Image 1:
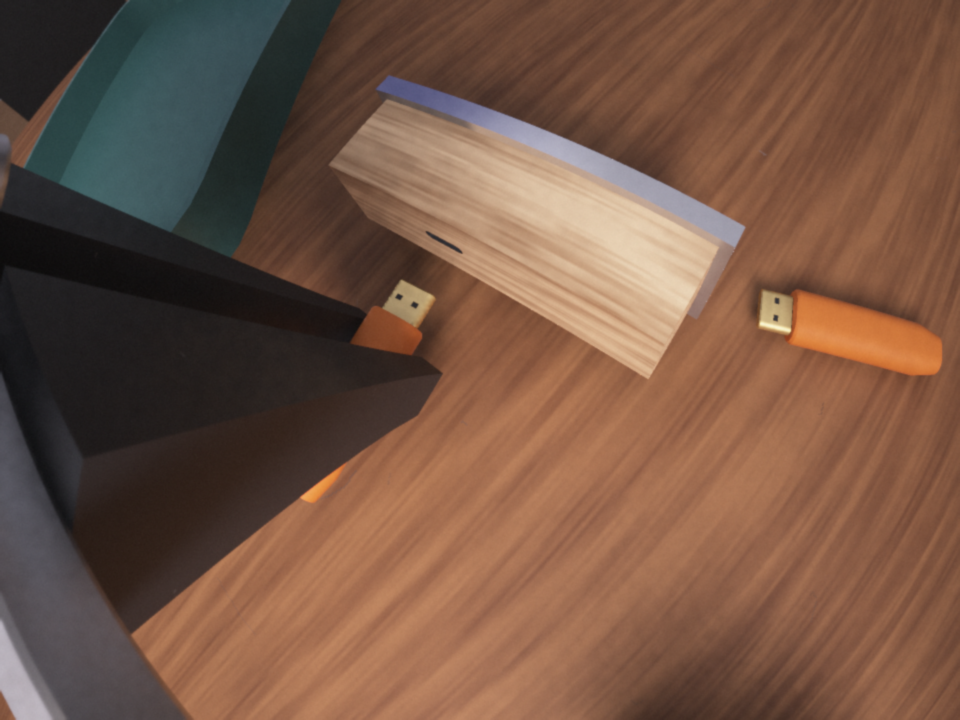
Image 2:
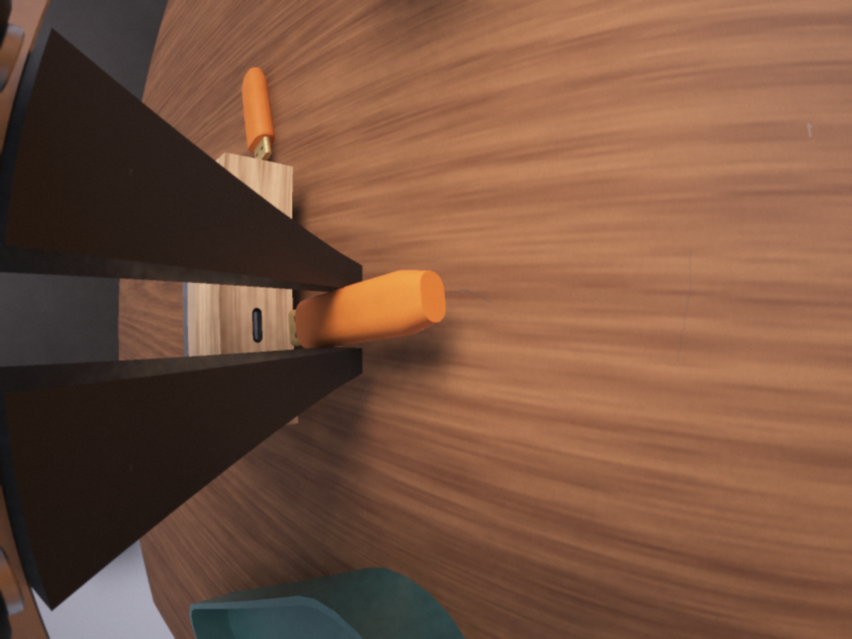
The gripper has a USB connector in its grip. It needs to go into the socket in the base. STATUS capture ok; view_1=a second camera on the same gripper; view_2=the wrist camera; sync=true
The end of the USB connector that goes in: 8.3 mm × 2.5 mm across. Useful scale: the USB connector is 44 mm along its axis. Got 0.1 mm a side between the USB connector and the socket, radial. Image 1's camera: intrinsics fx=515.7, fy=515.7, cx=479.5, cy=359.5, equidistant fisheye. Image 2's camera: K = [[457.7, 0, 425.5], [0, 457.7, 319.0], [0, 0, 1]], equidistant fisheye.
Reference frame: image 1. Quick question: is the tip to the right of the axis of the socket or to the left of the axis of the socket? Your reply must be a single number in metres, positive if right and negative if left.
0.0014

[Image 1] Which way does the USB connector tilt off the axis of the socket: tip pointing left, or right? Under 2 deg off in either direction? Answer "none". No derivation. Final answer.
Left

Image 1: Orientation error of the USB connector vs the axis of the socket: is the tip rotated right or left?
Left

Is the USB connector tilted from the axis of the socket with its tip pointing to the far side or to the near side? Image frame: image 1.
Far side

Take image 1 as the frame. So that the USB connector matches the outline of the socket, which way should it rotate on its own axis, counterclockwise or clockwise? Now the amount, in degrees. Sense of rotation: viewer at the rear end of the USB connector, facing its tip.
0 deg

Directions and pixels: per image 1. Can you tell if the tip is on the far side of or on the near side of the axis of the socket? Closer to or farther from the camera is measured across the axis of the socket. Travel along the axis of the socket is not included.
Far side

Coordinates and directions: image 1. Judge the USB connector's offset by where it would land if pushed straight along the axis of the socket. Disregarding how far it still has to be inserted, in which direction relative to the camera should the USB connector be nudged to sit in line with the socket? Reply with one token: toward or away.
toward

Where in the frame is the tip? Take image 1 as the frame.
[418, 288]

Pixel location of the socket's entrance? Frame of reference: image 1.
[443, 242]

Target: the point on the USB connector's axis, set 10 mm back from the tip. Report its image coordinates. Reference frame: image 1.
[389, 333]

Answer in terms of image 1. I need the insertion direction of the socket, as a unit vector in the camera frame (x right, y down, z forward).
[0.57, -0.81, 0.12]

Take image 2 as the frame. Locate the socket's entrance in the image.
[257, 325]

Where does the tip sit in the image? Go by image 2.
[293, 328]

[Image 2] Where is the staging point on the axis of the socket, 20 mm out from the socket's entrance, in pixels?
[300, 320]

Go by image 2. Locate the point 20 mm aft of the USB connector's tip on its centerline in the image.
[344, 316]

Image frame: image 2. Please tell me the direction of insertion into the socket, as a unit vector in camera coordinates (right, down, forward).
[-0.74, 0.06, 0.67]

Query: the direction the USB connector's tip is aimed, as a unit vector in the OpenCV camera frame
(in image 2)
[-0.73, 0.13, 0.67]

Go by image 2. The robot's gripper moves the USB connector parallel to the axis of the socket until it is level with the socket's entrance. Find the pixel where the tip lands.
[275, 330]

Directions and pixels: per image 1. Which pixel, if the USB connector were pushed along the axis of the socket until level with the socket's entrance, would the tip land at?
[445, 252]

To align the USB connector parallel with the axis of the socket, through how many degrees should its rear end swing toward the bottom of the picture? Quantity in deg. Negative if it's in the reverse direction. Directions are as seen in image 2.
4

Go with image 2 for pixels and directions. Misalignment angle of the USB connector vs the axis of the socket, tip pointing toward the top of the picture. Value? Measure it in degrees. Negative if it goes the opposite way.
-4
